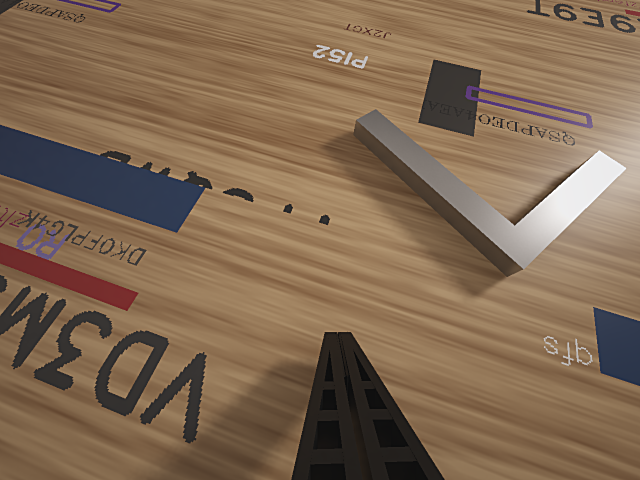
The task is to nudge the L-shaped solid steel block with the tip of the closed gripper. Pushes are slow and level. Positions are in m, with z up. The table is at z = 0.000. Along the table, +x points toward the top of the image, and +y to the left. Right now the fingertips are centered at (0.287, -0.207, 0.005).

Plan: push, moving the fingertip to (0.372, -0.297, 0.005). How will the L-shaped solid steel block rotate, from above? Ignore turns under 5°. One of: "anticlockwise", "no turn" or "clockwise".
no turn

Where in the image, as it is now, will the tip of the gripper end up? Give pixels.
(510, 166)
